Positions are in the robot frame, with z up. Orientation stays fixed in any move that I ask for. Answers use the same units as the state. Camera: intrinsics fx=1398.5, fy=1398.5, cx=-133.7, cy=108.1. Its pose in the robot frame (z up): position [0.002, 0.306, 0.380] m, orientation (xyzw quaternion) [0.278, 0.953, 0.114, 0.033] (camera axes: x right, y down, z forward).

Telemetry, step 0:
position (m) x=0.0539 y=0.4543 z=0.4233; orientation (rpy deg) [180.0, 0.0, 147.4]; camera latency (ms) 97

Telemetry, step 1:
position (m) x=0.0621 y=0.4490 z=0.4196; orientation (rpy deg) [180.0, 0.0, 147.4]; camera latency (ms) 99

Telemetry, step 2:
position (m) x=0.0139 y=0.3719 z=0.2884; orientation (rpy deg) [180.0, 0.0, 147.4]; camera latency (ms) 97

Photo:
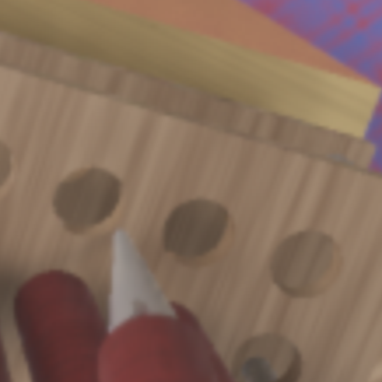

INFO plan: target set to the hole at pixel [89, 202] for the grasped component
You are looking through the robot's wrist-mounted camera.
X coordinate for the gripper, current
0.0139 m

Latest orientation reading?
[180.0, 0.0, 147.4]

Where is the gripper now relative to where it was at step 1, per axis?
x=-0.0482 y=-0.0771 z=-0.1312

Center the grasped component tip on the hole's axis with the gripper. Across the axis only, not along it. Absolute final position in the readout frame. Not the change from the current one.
x=0.0153 y=0.3653 z=0.2884
